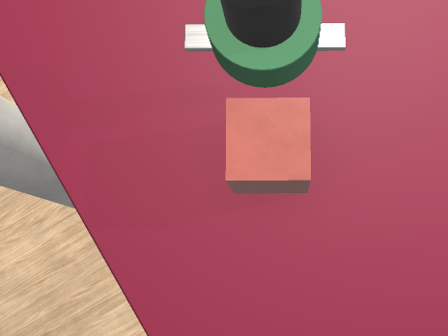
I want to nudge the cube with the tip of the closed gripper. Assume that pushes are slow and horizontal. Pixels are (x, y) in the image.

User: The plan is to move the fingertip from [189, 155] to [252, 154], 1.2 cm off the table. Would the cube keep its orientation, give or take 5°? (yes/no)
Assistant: yes
